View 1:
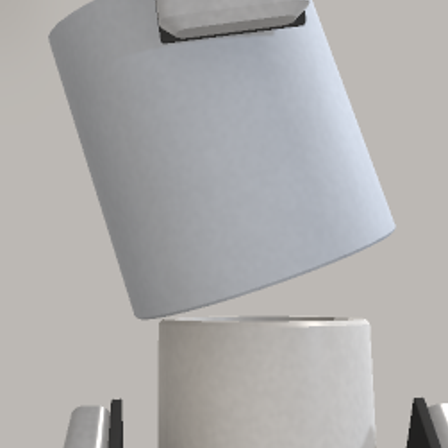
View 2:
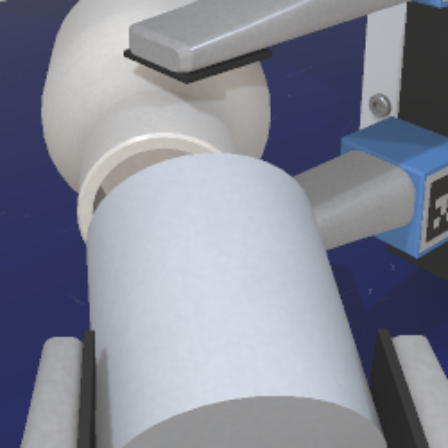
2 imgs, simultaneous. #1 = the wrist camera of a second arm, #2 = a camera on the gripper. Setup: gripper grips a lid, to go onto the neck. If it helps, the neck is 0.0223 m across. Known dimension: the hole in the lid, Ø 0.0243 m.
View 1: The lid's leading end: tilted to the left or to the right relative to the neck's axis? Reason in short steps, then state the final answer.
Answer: Leading end at (265, 272)
20 mm back along its center line: (203, 89)
If it were straight, that would be at (261, 82)
The difference has a component of 57.0 px to the left
At about 9.22 px/mm, that's 57.0 / 9.22 = 6.2 mm
Its rear end leans asin(6.2 / 20) = 18° that way, so its leading end points to the right
So: right
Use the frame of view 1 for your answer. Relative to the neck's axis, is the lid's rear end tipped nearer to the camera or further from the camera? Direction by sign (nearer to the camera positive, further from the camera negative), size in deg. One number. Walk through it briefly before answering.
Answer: If it were straight, the lid would be seen about 91° from end-on
It's seen about 85° from end-on
Its rear end leans 91 - 85 = 6° nearer to the camera, so its leading end points further from the camera
So: 6
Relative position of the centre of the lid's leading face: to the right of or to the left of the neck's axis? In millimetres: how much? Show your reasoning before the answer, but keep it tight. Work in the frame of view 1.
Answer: Leading end at (265, 272), neck at (263, 318)
Gap along the axis ≈ 4.7 mm
Pushed straight on, it lands at (266, 319)
Its miss has a component of 3.6 px to the right
Scale that way ≈ 9.6 px/mm
Offset = 3.6 / 9.6 = 0.4 mm
So: right, 0.4 mm
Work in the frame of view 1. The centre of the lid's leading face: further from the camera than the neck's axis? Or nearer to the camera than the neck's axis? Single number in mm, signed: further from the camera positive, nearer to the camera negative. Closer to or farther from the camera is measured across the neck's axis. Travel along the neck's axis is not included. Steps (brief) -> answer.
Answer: View 1: leading end at (265, 272), neck at (263, 318)
View 2: leading end at (200, 233), neck at (163, 213)
Let g be the gap along the axis, d the offset away from view 1's camera, and s the offset to the right in view 1
s ≈ 0.4 mm
In view 1 it looks 4.6 mm out along the axis: 1.0 g + 0.03 d = 4.6
In view 2 it looks 4.4 mm across the axis (right is positive): -0.98 d + 0.18 s = 4.4
Solving: g = 4.7 mm, d = -4.4 mm
So: -4.4
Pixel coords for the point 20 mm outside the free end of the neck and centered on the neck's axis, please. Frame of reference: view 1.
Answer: (258, 132)
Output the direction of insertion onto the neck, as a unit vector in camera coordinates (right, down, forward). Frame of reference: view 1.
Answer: [0.00, 0.96, -0.27]
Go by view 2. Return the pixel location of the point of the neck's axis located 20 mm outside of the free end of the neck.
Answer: (170, 309)
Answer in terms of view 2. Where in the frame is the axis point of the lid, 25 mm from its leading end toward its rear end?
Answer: (235, 428)
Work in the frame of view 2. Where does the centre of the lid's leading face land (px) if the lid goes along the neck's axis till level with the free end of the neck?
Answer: (197, 214)
